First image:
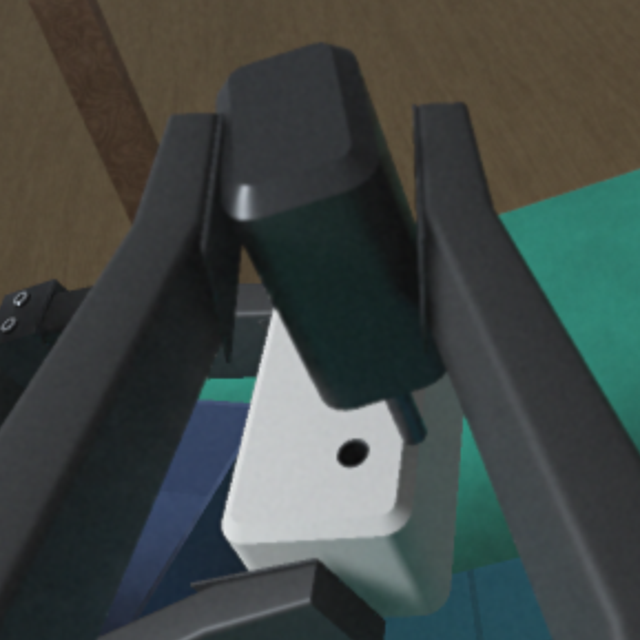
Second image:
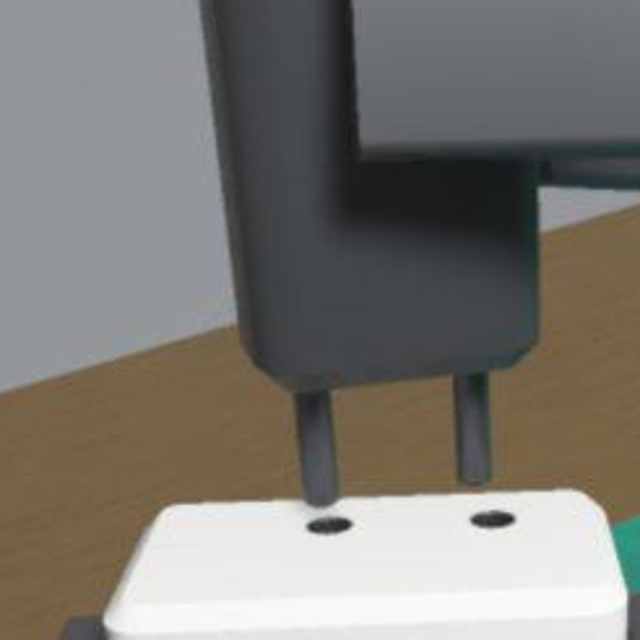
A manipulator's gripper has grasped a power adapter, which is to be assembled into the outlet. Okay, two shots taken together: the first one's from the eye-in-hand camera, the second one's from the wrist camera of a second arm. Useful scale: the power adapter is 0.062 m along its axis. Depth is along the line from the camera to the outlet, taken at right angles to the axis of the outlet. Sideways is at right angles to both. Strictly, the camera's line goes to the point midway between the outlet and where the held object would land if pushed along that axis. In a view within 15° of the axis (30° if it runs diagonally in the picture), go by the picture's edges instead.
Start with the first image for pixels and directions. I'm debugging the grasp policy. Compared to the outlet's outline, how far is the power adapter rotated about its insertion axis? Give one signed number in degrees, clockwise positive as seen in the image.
-16°
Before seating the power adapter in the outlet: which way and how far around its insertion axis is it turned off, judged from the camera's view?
counterclockwise 16°
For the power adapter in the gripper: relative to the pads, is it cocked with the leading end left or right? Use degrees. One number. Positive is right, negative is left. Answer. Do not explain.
13
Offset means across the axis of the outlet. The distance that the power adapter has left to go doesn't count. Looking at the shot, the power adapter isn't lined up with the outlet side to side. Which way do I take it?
Left
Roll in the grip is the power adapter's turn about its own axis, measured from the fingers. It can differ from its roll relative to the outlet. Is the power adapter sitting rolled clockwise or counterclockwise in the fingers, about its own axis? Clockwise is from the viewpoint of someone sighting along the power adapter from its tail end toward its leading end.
counterclockwise
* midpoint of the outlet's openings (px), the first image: (360, 404)
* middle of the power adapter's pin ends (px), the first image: (405, 390)
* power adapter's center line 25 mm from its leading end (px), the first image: (363, 292)
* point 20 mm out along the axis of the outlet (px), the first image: (325, 328)
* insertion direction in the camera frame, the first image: [0.23, 0.73, 0.64]
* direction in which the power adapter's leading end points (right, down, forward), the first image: [0.23, 0.73, 0.64]
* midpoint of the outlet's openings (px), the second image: (411, 522)
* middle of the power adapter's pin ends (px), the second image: (399, 492)
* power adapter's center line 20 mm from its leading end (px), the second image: (388, 328)
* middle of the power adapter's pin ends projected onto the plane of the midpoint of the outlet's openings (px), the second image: (400, 497)
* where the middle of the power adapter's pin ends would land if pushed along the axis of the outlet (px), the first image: (406, 393)
